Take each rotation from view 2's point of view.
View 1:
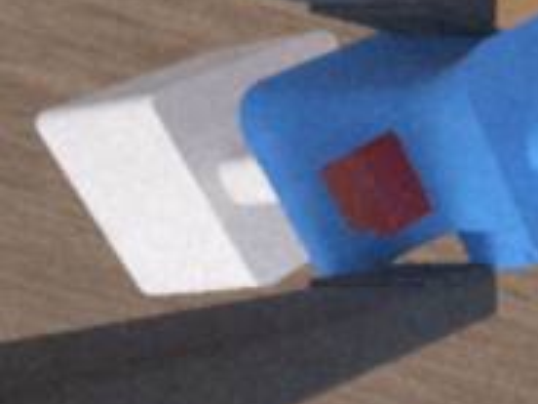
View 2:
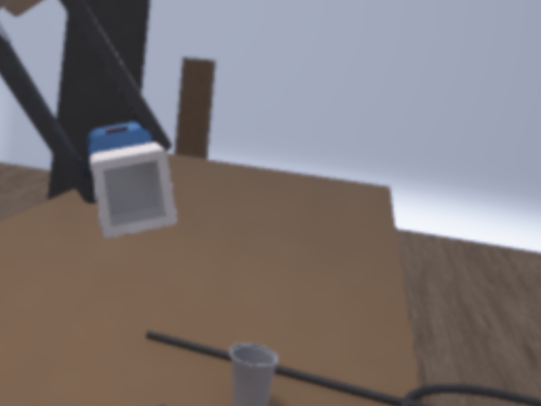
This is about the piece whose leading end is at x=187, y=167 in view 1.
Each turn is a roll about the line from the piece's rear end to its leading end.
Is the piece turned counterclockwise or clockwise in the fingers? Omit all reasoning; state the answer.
Clockwise
